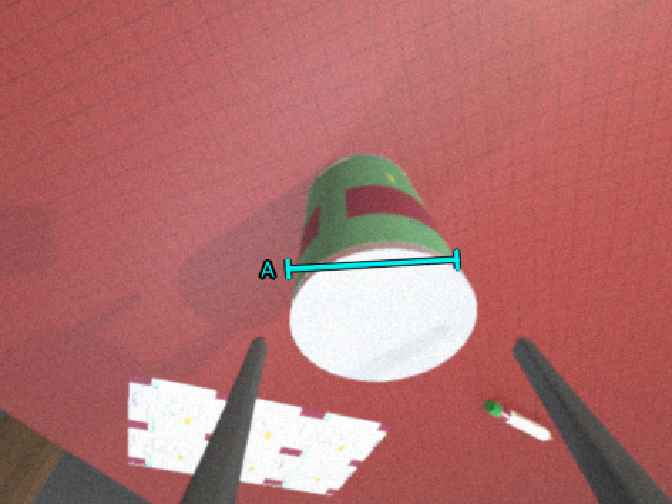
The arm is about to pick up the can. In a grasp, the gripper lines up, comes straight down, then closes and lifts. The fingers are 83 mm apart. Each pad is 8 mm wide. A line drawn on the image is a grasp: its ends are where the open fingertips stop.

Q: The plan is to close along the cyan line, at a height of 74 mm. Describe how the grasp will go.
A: It's held firmly, and lifts cleanly.
